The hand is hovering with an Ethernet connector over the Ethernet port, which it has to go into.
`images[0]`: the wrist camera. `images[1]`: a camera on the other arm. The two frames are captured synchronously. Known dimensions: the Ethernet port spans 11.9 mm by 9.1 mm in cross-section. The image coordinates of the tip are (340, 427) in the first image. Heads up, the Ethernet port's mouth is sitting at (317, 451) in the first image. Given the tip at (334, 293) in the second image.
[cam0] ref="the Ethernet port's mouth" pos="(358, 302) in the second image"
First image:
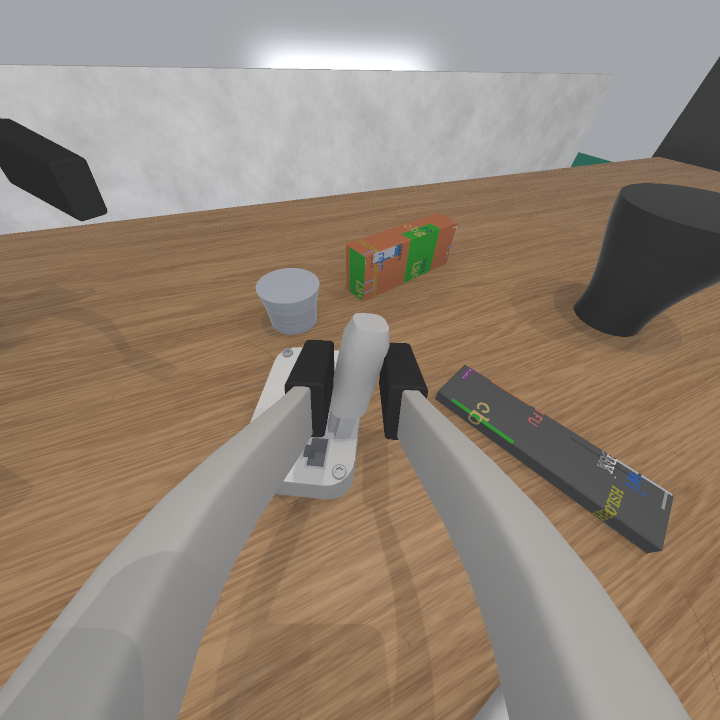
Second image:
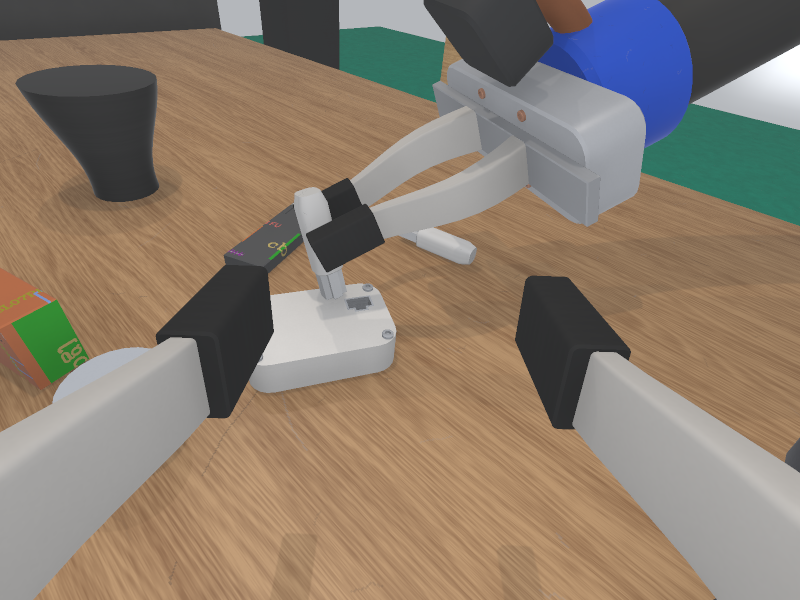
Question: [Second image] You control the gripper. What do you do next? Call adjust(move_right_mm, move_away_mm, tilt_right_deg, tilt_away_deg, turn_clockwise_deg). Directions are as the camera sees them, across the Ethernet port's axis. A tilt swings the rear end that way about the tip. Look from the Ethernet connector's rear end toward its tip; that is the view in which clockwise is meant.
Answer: adjust(12.6, -5.3, 12, -8, 16)
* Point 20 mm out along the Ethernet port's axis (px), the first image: (312, 428)
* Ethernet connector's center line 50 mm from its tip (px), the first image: (367, 334)
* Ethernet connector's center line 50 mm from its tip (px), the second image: (309, 201)
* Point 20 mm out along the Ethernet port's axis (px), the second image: (359, 270)
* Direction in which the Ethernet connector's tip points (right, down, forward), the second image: [0.14, 0.83, 0.54]
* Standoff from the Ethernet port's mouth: 1 mm
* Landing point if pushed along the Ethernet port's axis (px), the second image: (334, 295)
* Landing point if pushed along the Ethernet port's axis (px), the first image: (340, 429)
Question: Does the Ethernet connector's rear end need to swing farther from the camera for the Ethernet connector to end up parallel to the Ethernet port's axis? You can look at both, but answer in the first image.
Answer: No
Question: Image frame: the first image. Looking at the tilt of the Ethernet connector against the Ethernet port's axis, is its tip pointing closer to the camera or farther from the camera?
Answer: Closer
